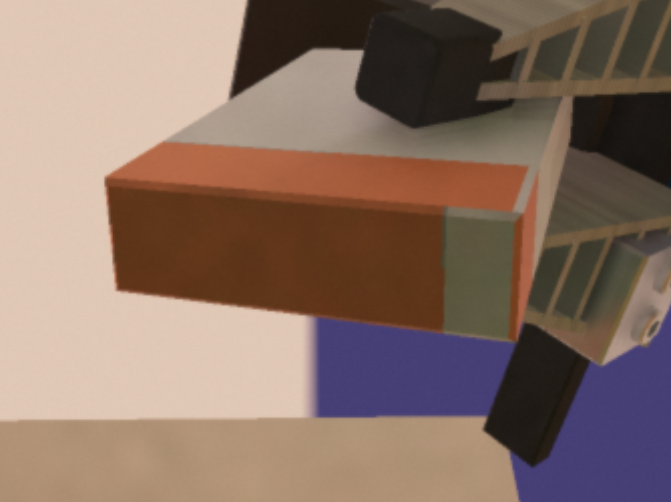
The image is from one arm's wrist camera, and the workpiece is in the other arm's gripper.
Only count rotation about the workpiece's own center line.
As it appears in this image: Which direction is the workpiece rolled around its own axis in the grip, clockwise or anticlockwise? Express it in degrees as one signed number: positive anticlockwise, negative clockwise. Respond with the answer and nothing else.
15
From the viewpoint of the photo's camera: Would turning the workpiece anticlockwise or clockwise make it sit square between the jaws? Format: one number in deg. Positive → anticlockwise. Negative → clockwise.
-15
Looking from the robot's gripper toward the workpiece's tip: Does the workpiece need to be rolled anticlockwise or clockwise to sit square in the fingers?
Anticlockwise
